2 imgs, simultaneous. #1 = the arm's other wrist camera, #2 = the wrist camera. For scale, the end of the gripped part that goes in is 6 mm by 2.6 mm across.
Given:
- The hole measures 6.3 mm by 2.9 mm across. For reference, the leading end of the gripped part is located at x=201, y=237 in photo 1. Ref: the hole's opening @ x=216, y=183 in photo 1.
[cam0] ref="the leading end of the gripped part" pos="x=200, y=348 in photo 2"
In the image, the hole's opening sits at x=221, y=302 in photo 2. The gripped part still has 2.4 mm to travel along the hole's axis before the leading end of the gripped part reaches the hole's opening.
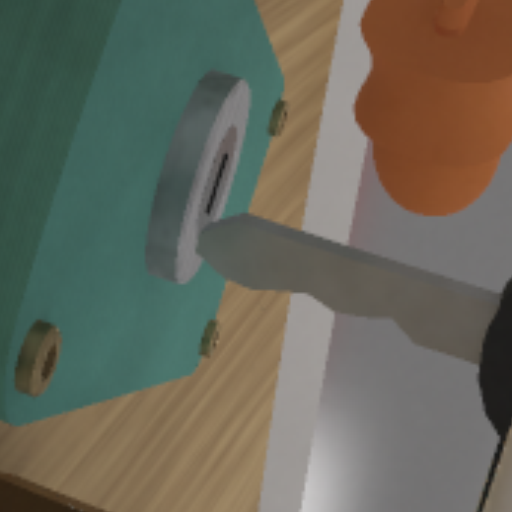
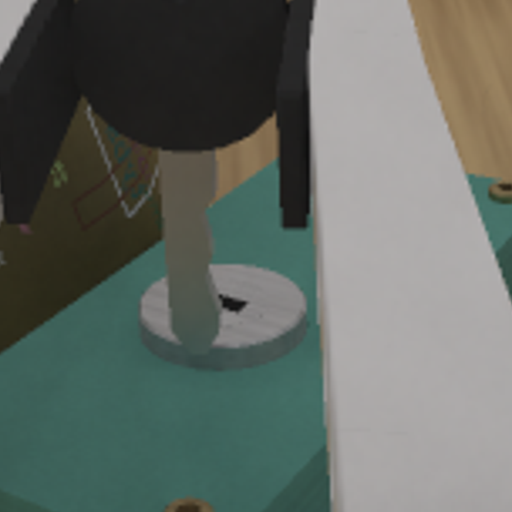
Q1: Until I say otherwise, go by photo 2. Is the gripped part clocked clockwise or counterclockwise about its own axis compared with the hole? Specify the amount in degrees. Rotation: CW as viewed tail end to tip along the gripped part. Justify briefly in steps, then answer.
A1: Across its tip, its midline runs from x=192, y=347 to x=208, y=348
Matched to the hole, that would run from x=193, y=345 to x=207, y=350
So it's rolled about 25° counterclockwise
So: 25 deg counterclockwise
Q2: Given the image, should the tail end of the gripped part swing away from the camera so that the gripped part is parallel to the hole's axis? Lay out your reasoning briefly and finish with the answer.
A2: If it were straight, the gripped part would be seen about 59° from end-on
It's seen about 57° from end-on
Its tail end leans 59 - 57 = 2° towards the camera, so its tip points away from the camera
So: yes
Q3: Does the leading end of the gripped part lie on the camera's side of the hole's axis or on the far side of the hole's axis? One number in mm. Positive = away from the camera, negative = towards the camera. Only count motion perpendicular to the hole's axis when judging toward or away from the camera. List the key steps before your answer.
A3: Photo 2: tip at x=200, y=348, hole at x=221, y=302
Photo 1: tip at x=201, y=237, hole at x=216, y=183
Let g be the gap along the axis, d the offset away from photo 2's camera, and s the offset to the right in photo 2
s ≈ -2.9 mm
In photo 2 it looks -5.3 mm out along the axis: 0.87 g + 0.49 d = -5.3
In photo 1 it looks 4.9 mm across the axis (down is positive): -0.5 d + 0.87 s = 4.9
Solving: g = 2.3 mm, d = -14.8 mm
So: -14.8
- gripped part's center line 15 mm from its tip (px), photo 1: x=364, y=290
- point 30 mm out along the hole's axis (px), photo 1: x=505, y=272
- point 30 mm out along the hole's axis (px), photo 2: x=212, y=79
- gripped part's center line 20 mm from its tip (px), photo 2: x=190, y=195
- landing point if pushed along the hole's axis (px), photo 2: x=201, y=365
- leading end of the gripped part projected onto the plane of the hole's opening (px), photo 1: x=175, y=228
